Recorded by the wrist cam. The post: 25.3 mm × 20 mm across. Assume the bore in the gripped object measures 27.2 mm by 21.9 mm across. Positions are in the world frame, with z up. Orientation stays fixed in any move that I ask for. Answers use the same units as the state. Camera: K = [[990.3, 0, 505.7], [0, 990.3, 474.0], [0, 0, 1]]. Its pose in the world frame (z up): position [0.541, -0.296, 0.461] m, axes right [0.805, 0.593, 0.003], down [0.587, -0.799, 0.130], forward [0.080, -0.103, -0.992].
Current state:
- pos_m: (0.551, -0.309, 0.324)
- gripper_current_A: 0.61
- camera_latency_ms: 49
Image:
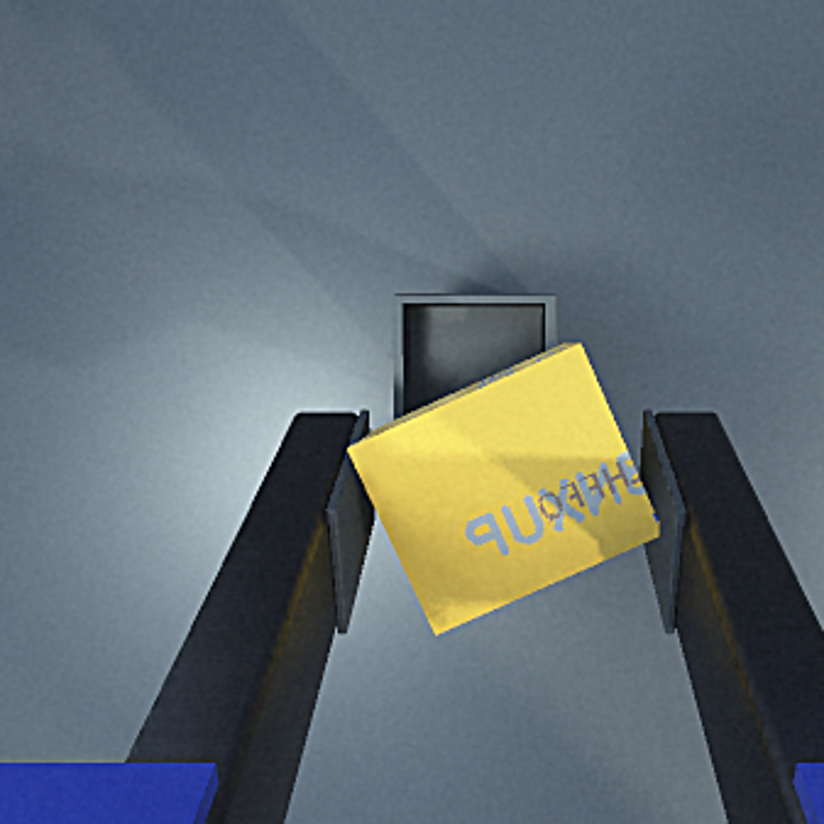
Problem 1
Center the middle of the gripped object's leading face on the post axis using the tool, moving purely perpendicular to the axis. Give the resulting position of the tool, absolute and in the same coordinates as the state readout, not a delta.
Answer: (0.538, -0.299, 0.324)
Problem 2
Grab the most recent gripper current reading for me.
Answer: 0.61 A
